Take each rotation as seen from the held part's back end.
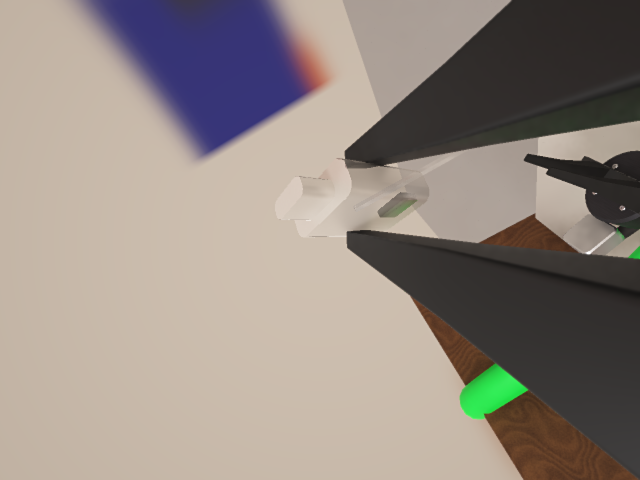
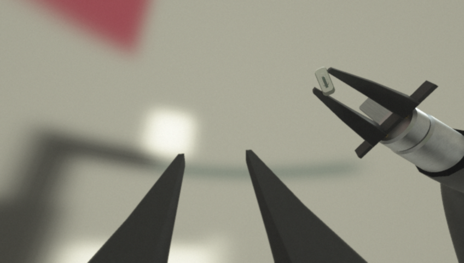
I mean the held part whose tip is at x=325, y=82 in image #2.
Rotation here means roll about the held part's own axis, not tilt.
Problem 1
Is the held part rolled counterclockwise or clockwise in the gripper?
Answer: Counterclockwise
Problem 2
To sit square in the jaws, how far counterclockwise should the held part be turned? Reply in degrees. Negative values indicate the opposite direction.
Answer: -31.6
